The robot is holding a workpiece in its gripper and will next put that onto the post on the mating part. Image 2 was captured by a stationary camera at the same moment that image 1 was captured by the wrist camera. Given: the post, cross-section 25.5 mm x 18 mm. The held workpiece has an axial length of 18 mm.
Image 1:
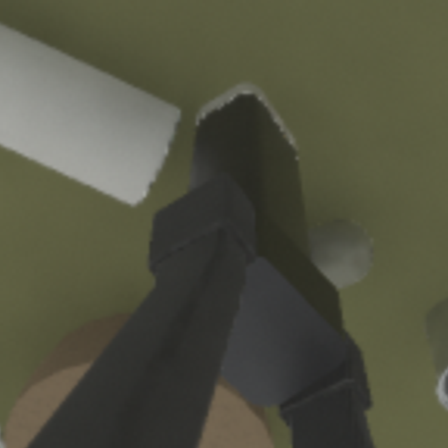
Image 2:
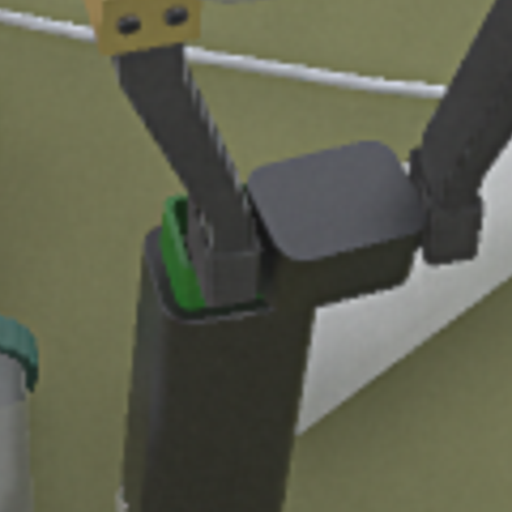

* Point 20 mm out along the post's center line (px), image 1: x=251, y=412
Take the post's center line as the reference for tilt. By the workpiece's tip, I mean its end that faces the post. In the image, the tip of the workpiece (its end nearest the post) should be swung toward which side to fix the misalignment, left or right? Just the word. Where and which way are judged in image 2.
right
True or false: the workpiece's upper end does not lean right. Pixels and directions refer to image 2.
false
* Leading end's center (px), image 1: x=259, y=284
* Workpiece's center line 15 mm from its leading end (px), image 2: x=334, y=208
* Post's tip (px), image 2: x=236, y=224
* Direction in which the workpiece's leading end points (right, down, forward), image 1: [0.06, -0.45, 0.89]
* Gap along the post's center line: 1.2 mm
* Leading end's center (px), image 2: x=321, y=254
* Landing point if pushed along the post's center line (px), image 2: x=321, y=258
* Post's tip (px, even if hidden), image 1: x=250, y=348
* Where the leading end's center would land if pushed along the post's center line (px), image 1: x=259, y=281
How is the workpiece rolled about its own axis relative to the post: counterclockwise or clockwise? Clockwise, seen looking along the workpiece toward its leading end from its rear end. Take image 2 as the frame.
Counterclockwise
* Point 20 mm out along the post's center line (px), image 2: x=244, y=162
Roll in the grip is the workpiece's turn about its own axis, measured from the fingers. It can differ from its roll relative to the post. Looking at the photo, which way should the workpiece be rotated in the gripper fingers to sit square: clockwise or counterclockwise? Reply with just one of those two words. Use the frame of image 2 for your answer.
clockwise
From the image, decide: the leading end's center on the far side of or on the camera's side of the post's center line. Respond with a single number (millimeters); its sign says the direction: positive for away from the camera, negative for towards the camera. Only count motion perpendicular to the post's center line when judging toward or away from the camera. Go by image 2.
-5.0
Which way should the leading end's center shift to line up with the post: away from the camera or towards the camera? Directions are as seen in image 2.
Away
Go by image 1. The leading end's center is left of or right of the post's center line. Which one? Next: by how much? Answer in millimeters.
Right, 2.2 mm
